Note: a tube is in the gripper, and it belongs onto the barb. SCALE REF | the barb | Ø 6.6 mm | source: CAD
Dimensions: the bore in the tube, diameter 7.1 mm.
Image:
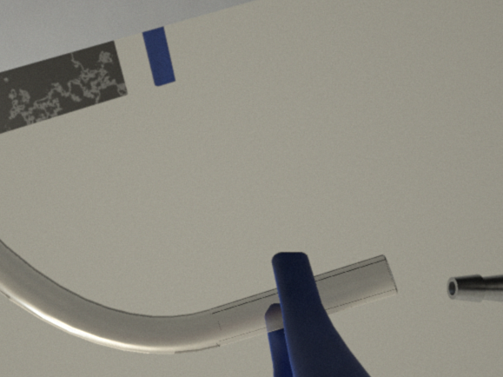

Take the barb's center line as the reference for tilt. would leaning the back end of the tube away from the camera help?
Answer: no
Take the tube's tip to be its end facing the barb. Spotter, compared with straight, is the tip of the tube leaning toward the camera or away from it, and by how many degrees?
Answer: Toward the camera, 18°
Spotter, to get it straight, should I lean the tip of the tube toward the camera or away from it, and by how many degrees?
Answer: Away from the camera, 18°
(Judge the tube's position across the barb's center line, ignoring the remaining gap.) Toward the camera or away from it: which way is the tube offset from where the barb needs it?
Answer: Toward
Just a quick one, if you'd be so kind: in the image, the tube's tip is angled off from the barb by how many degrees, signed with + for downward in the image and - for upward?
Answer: -18°
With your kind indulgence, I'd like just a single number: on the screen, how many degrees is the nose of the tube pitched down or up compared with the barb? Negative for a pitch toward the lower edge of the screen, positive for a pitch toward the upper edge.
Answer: +18°
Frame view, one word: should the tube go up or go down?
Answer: down
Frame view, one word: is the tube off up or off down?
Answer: up
